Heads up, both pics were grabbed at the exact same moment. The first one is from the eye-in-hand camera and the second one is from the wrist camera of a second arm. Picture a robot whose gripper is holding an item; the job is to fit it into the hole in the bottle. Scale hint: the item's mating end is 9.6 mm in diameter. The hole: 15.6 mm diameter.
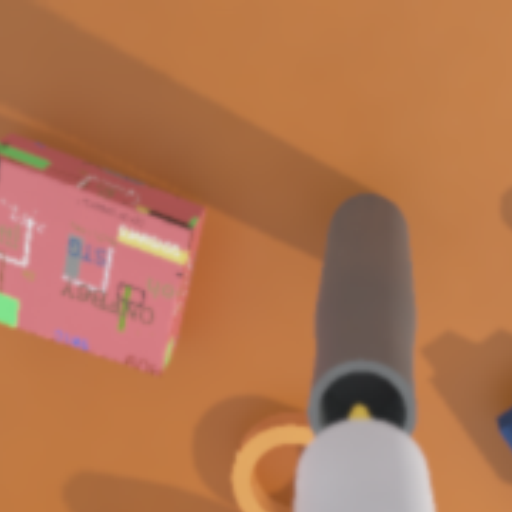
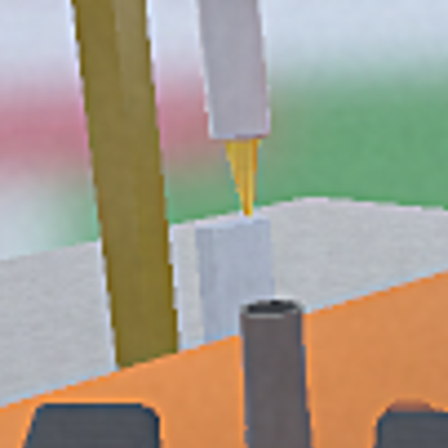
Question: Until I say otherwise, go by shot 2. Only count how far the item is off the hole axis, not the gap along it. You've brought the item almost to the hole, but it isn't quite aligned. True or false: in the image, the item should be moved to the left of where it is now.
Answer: False

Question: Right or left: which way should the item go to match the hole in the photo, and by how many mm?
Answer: Right, 4.5 mm

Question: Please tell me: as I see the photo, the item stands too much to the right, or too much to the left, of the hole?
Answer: Too much to the left

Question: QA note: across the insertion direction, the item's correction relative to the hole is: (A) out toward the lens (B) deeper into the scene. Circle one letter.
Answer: B

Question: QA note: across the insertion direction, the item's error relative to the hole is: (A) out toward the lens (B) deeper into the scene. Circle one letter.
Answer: A

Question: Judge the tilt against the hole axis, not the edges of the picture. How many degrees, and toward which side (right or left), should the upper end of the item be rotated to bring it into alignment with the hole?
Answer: 2° to the right

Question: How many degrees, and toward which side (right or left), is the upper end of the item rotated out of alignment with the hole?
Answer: 2° to the left

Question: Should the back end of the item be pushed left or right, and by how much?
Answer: Right, 2°
